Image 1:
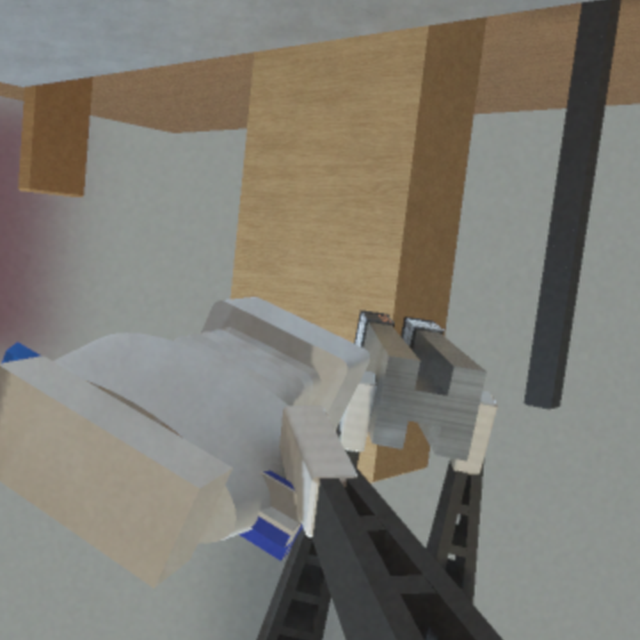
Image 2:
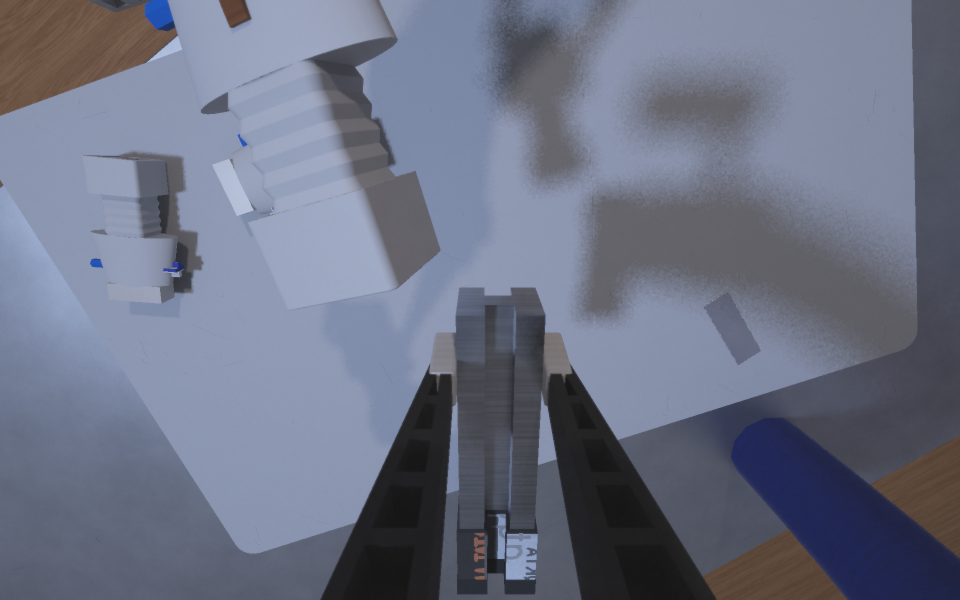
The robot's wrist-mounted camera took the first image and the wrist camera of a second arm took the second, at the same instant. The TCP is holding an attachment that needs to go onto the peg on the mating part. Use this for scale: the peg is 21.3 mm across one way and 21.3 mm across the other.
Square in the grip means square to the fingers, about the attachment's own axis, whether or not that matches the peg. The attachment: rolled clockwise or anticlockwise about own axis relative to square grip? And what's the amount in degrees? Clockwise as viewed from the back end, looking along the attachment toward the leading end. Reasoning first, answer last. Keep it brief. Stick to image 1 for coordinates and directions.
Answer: Across its leading end, its midline runs from (225, 352) to (343, 414)
Square in the fingers, that would run from (219, 379) to (350, 385)
So it's rolled about 25° clockwise
So: 25° clockwise
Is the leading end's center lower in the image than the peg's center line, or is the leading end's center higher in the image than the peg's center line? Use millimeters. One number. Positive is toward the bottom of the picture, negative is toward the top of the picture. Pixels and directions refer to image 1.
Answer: -5.6
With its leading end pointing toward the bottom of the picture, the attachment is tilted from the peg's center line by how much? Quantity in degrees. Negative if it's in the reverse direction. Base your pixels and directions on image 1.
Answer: +3
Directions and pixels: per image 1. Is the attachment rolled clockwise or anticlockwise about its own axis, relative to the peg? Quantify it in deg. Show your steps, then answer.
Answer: Across its leading end, its midline runs from (225, 352) to (343, 414)
Matched to the peg, that would run from (220, 368) to (349, 397)
So it's rolled about 15° clockwise
So: 15° clockwise
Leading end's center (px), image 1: (282, 382)
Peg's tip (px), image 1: (428, 408)
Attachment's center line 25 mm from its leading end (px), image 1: (245, 397)
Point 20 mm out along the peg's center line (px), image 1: (441, 430)
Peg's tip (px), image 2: (498, 300)
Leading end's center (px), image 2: (369, 278)
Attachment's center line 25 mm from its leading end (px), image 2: (332, 181)
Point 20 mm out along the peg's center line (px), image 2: (500, 222)
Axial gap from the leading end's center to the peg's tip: 5.5 mm
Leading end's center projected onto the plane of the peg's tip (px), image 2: (370, 298)
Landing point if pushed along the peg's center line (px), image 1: (282, 377)
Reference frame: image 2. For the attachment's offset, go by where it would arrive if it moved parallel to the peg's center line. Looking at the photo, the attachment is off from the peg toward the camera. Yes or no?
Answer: No
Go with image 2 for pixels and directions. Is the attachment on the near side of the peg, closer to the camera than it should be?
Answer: No
